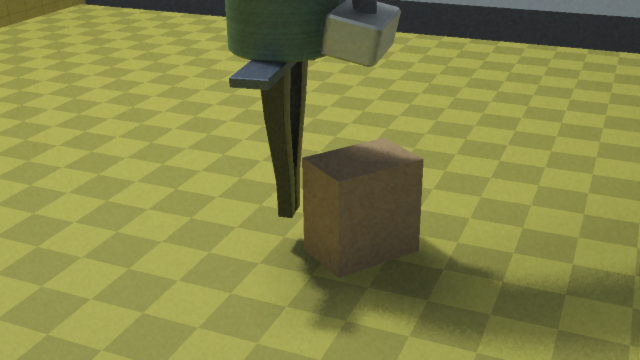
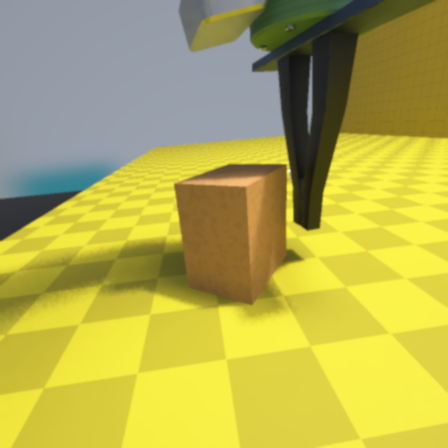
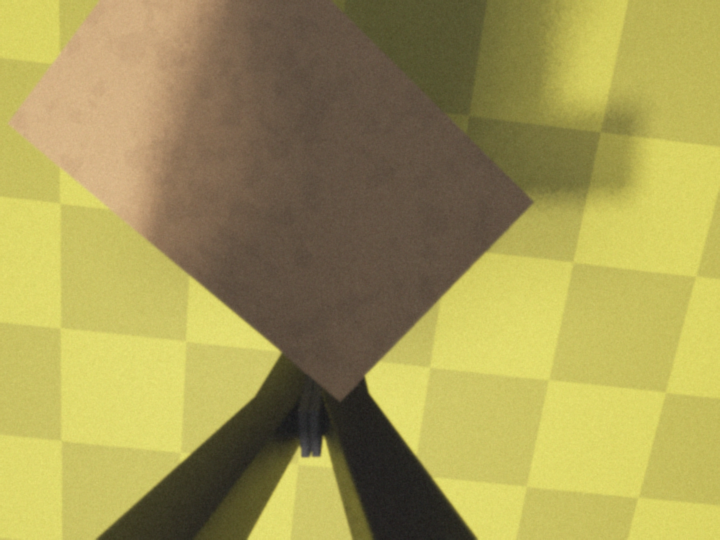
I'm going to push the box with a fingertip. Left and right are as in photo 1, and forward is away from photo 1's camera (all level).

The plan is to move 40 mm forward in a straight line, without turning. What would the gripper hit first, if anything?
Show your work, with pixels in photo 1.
Path of the gripper's tip: (289, 211) to (291, 185)
Height above the table: 24 mm to 24 mm
Nothing is in the way.
Answer: Nothing
